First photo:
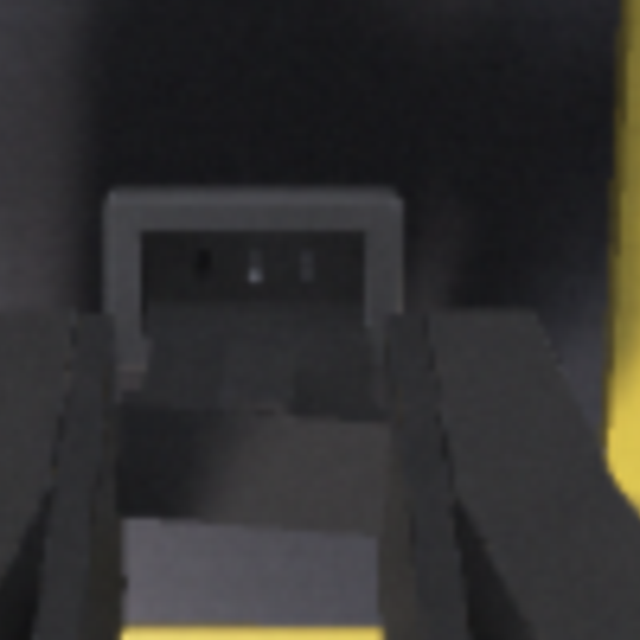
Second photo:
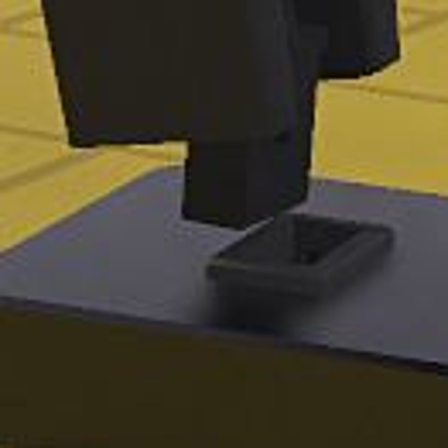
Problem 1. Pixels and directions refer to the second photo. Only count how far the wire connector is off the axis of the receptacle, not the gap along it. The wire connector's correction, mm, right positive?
4.7 mm
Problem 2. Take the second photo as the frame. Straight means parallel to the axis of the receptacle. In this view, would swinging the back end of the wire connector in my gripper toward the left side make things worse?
No
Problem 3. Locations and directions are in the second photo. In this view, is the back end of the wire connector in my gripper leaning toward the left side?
No
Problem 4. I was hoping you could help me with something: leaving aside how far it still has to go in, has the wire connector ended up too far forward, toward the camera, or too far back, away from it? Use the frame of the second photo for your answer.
back
